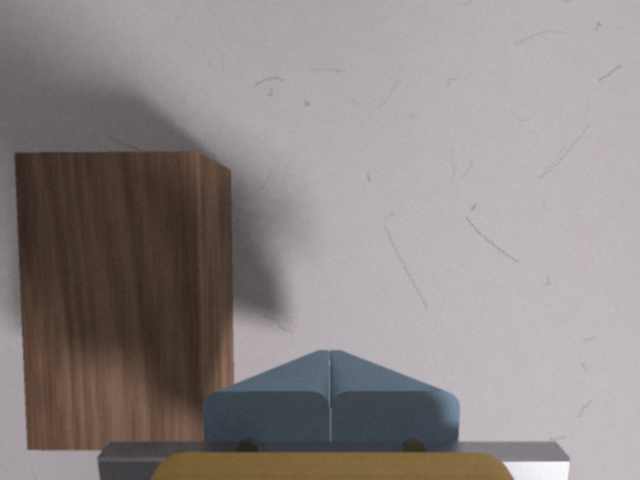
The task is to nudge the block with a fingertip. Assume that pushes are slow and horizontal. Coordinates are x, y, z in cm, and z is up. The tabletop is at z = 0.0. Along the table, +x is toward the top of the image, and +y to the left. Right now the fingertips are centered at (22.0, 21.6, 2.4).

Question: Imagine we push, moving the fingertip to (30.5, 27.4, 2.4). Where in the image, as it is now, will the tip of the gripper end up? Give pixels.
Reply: (160, 125)

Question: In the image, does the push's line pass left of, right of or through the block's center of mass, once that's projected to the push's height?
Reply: Right of it

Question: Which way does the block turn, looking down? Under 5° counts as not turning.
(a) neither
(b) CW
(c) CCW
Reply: c

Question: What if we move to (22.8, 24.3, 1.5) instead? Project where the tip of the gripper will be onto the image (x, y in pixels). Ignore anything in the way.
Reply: (258, 341)

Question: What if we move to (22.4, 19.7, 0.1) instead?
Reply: (377, 339)

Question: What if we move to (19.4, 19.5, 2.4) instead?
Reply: (389, 444)

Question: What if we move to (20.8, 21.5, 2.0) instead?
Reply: (334, 400)
